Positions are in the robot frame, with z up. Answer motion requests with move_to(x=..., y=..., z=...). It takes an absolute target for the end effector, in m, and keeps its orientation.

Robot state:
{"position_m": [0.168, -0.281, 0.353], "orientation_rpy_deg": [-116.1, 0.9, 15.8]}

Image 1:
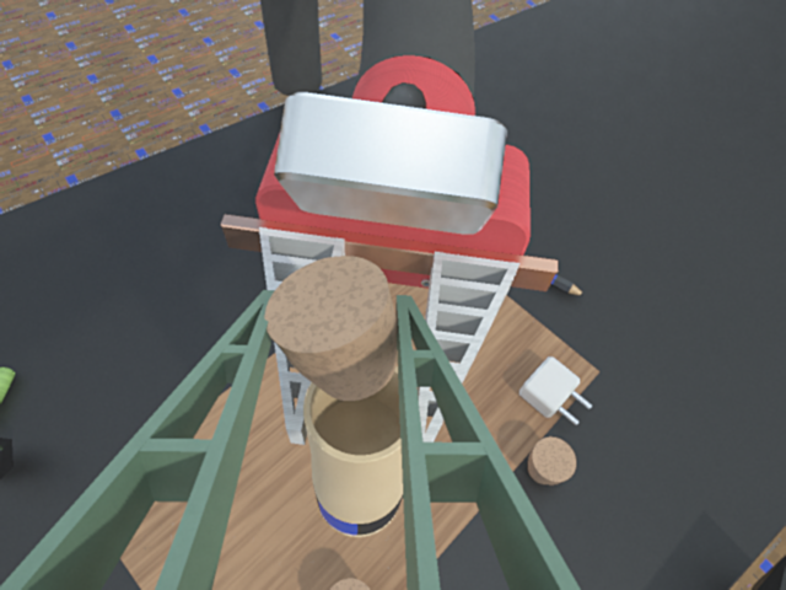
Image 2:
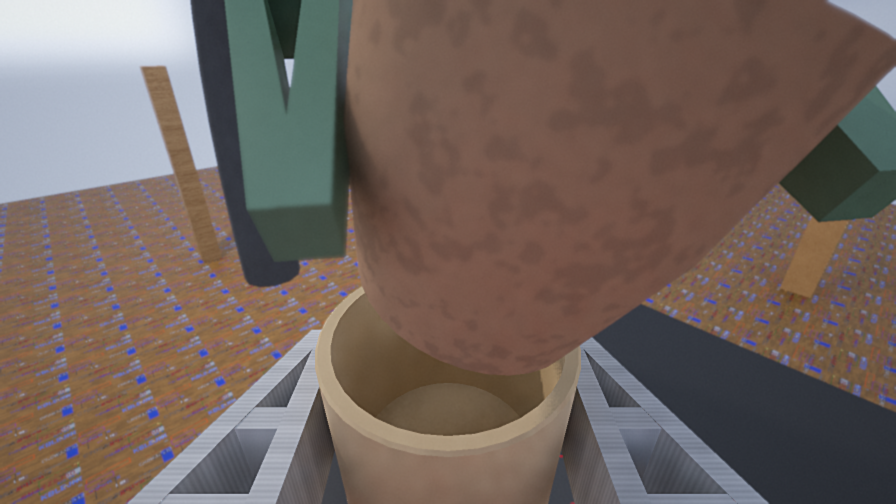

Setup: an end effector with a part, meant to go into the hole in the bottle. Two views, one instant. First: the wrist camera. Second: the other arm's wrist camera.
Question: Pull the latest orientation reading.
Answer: [-116.1, 0.9, 15.8]
